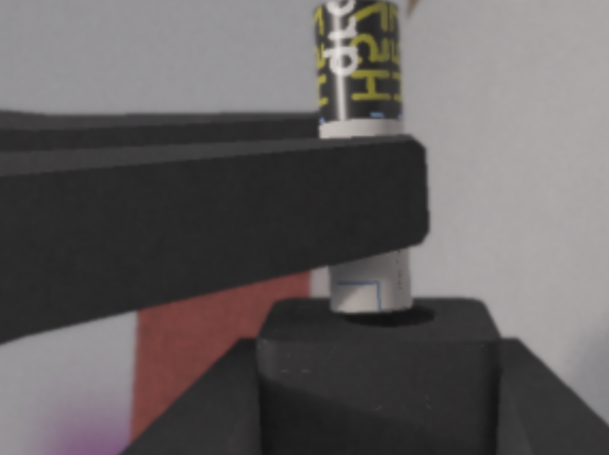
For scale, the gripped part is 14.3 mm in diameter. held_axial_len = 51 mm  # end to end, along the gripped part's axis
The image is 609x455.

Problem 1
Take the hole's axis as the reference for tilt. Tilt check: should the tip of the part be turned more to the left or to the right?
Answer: left

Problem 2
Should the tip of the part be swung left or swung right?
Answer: It should be swung left.

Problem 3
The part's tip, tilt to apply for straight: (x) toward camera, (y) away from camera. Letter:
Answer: y

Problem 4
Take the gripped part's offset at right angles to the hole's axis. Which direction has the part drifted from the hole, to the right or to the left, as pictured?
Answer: It has drifted to the left.

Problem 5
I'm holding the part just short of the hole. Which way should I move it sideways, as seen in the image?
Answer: Right.
